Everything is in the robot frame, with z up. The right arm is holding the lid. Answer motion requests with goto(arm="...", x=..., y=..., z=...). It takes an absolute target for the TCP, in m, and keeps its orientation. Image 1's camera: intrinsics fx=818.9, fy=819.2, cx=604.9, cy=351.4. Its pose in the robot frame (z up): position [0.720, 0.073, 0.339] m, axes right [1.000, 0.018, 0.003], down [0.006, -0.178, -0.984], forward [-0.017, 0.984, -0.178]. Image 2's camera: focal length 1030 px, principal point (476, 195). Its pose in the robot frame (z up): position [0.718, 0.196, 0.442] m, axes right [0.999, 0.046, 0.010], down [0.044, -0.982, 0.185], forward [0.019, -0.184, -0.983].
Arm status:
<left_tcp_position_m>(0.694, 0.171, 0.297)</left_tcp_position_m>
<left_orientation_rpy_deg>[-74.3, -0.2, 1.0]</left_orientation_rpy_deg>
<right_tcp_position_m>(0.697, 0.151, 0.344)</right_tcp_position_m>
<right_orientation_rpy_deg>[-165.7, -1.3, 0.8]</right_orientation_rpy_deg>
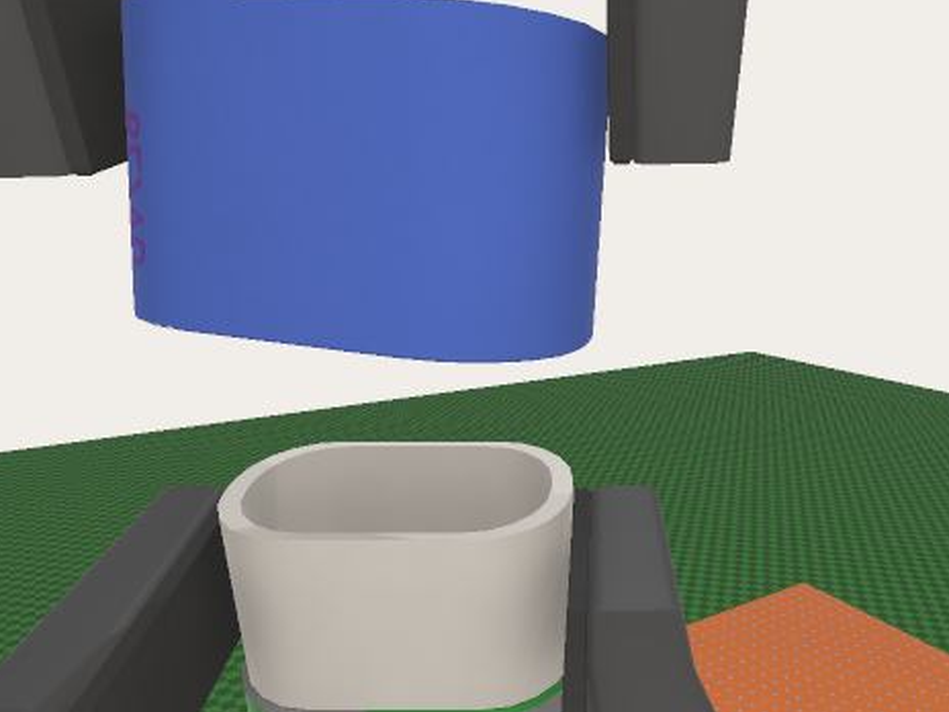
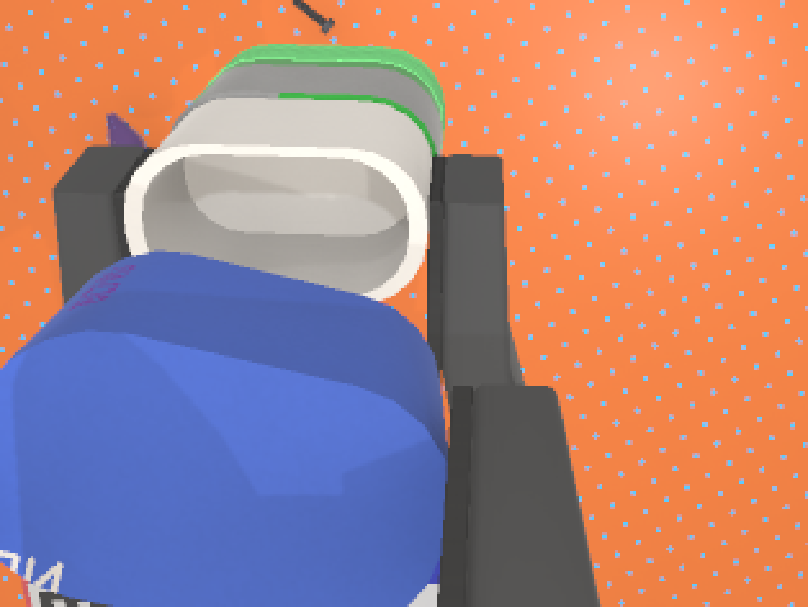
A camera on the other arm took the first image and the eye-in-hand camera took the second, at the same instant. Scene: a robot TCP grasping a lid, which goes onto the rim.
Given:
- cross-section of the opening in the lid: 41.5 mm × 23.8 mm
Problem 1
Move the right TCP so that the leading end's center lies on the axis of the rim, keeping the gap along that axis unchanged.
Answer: goto(arm="right", x=0.696, y=0.160, z=0.346)

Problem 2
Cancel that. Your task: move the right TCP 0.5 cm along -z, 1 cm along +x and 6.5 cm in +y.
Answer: goto(arm="right", x=0.707, y=0.216, z=0.339)
